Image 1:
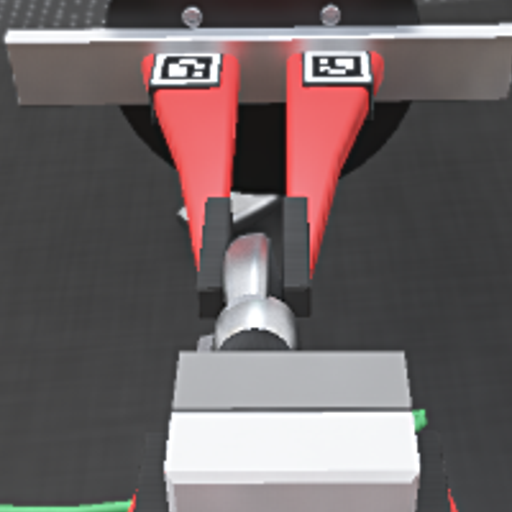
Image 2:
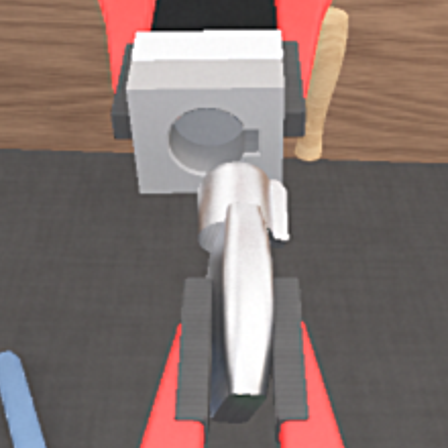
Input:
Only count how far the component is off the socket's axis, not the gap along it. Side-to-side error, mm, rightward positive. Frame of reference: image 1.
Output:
-5.9 mm

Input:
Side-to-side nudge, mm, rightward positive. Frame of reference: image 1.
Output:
5.9 mm

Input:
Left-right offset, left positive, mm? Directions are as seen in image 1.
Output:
5.9 mm

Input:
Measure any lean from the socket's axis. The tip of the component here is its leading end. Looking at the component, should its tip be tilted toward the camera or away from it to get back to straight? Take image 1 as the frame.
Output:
away

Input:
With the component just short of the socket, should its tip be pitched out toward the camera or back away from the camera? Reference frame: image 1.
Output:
Back away from the camera

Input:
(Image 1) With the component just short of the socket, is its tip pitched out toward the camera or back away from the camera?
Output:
Out toward the camera
